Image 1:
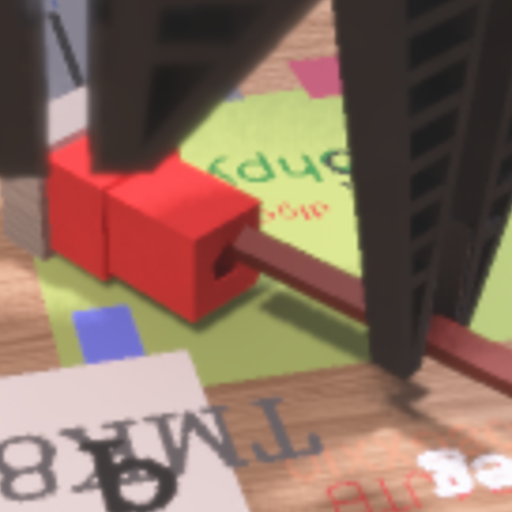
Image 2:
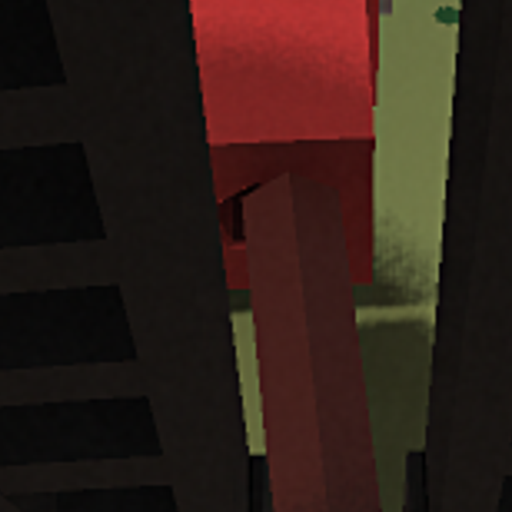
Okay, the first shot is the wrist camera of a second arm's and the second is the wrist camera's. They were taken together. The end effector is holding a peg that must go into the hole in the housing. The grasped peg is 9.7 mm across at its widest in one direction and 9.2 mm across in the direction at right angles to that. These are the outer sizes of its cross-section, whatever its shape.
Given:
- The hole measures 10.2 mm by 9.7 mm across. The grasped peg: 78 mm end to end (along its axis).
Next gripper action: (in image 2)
Swing the peg's tail end 4° to the left, pivoting on its tip. Move the peg 3 mm to the left and 5 mm away from the viewer. Then push it straight in.
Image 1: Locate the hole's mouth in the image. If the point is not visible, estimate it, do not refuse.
x=227, y=262
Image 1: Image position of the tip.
x=245, y=242
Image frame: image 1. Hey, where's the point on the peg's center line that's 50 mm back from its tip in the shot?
x=420, y=328
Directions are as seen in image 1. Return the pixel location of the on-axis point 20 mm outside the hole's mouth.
x=289, y=296
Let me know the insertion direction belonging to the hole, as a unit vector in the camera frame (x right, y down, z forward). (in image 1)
[-0.66, -0.45, 0.60]
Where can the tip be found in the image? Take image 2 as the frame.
x=290, y=203
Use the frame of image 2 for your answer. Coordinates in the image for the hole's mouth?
x=259, y=219
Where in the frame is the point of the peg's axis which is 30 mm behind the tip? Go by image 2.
x=318, y=449
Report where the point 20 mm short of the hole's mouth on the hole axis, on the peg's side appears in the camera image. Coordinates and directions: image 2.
x=261, y=371
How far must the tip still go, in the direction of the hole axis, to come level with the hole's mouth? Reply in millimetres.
2 mm
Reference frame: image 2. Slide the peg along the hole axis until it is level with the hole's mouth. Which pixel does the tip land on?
x=290, y=185
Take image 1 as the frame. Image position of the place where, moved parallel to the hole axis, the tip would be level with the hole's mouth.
x=237, y=238
